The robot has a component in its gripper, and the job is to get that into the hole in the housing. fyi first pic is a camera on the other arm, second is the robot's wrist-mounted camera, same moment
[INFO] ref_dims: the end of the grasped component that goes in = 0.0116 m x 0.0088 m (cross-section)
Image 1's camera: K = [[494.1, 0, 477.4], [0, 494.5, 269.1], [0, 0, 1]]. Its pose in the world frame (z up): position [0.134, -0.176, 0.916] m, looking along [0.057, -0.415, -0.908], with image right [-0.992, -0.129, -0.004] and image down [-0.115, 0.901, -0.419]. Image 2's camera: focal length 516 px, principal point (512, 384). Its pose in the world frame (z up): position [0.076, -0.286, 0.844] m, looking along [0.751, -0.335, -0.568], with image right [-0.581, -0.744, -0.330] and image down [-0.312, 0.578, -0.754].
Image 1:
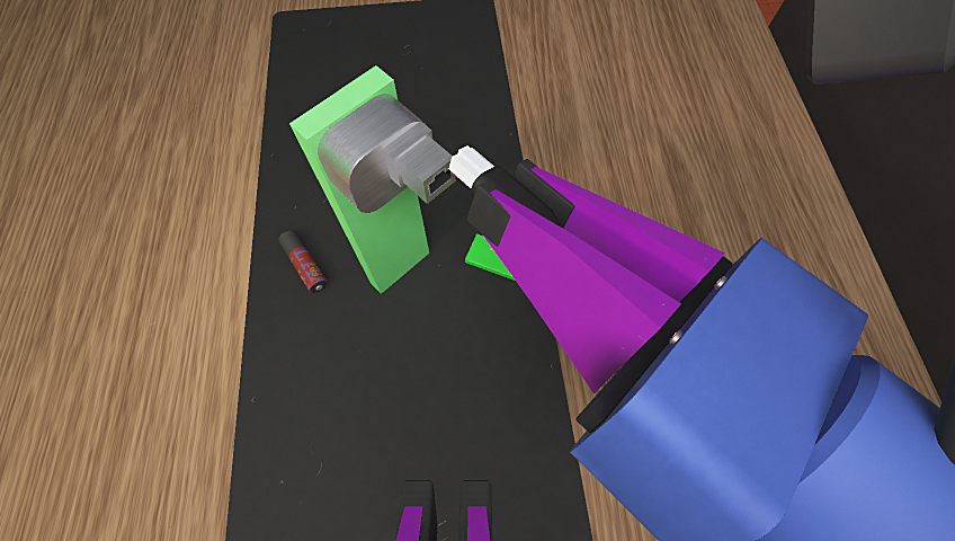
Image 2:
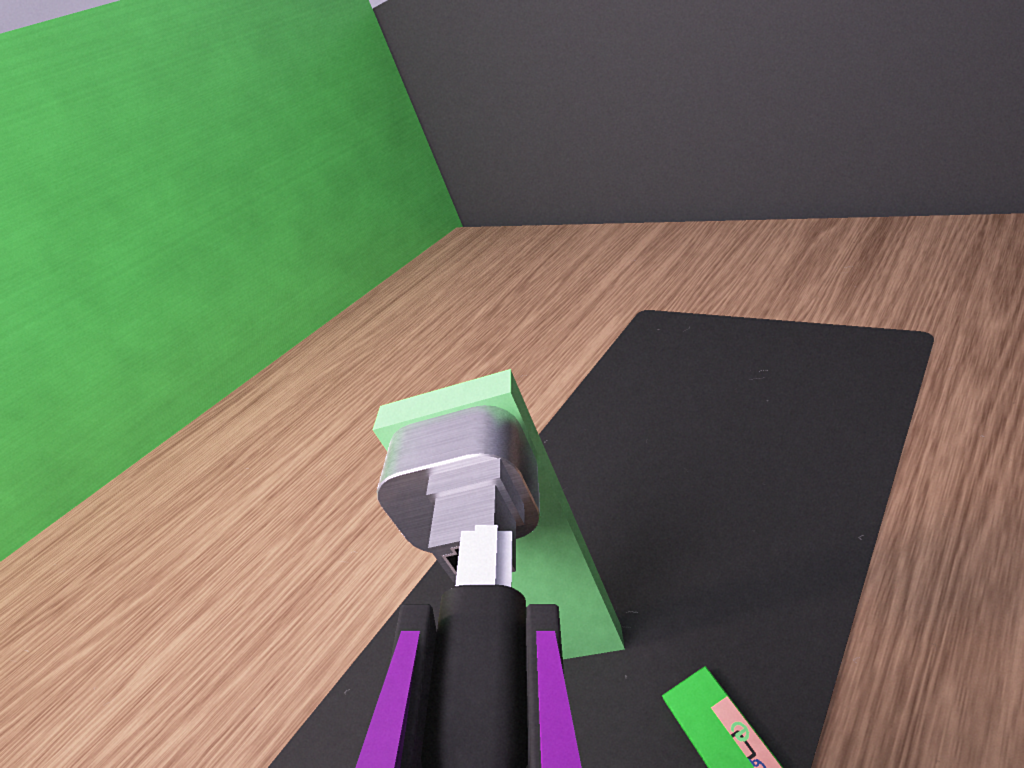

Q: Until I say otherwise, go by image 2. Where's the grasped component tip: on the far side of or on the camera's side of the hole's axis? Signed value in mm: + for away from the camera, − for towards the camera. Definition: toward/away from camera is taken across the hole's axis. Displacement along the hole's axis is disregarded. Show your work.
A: Image 2: tip at (487, 539), hole at (473, 560)
Image 1: tip at (460, 157), hole at (440, 181)
Let g be the gap along the axis, d the offset away from image 2's camera, and s the offset to the right in image 2
s ≈ 3.1 mm
In image 2 it looks -4.8 mm out along the axis: 0.83 g + 0.56 d - 0.01 s = -4.8
In image 1 it looks -12.6 mm across the axis (down is positive): 0.72 d - 0.69 s = -12.6
Solving: g = 4.1 mm, d = -14.5 mm
Answer: -14.5

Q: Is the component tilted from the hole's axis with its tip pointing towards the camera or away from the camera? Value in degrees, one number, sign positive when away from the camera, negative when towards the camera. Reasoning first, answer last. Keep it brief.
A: If it were straight, the component would be seen about 54° from end-on
It's seen about 54° from end-on
Its tail end leans 54 - 54 = 0°
Answer: 0

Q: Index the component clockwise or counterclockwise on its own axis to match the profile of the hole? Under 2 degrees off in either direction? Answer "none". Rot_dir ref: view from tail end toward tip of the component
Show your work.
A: Across its tip, its midline runs from (462, 538) to (511, 539)
Matched to the hole, that would run from (464, 543) to (510, 534)
So it's rolled about 19° clockwise
Answer: counterclockwise

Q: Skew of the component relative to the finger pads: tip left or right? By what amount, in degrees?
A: right, 1 degree
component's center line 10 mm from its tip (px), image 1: (476, 172)
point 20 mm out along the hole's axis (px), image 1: (472, 209)
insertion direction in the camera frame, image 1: [-0.70, -0.65, 0.30]
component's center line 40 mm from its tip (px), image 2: (475, 735)
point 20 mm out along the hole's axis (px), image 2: (467, 637)
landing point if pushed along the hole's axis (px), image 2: (487, 525)
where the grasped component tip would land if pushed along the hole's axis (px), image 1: (453, 152)

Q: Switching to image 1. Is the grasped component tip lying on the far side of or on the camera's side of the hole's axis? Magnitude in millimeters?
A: camera's side, 7.3 mm

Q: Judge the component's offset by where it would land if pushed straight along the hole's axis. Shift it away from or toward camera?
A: Away
